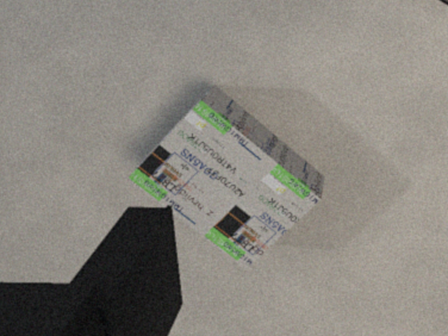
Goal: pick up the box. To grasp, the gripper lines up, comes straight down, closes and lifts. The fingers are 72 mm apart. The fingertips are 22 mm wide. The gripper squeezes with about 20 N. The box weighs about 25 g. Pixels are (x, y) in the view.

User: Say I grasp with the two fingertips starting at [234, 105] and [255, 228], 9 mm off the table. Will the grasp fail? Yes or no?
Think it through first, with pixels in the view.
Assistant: Way in: a finger hits the box at [205, 115].
Answer: Yes
